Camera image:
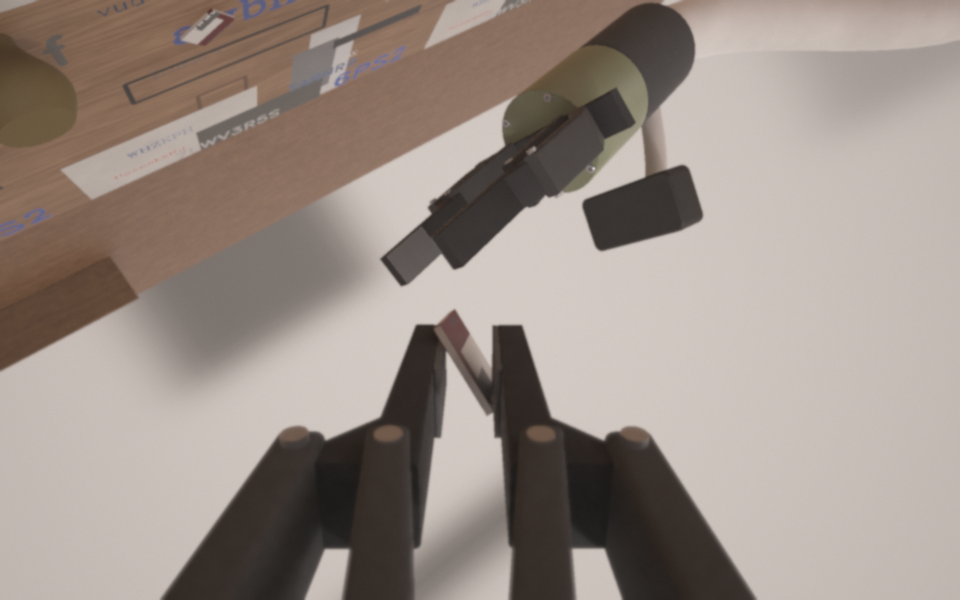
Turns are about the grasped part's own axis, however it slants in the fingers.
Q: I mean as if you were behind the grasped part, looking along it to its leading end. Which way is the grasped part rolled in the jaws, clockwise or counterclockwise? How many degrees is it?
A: 31 degrees counterclockwise
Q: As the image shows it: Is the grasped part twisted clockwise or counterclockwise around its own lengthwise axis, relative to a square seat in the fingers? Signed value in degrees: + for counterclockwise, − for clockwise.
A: 31
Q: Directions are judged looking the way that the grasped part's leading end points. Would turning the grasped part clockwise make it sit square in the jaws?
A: yes
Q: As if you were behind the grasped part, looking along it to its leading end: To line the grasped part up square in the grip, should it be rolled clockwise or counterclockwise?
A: clockwise
